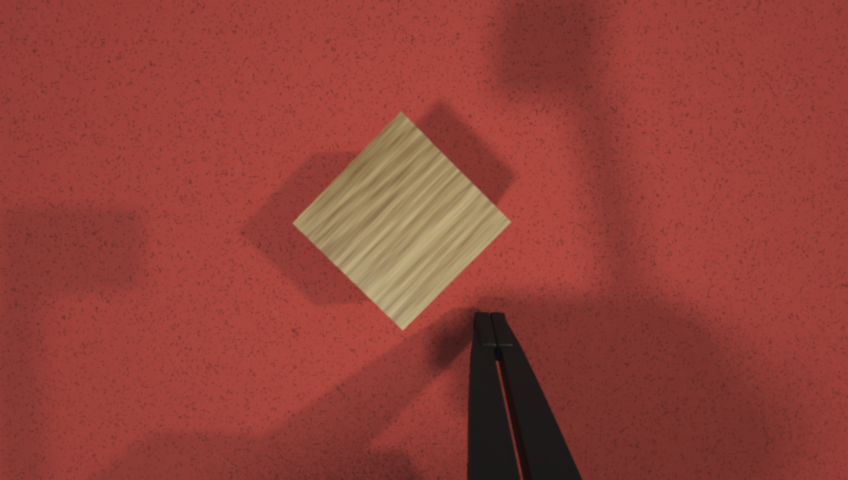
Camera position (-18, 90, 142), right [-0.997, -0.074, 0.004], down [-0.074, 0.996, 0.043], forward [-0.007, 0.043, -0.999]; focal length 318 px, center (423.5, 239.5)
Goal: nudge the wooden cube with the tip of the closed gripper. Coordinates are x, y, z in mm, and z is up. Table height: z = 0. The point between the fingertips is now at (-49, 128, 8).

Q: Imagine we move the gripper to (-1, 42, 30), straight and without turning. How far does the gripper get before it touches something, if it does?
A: About 25 mm

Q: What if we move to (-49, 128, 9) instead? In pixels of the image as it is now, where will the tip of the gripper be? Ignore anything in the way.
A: (488, 320)

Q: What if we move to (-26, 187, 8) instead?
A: (423, 450)

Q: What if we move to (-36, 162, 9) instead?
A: (450, 396)

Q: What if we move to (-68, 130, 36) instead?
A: (560, 354)
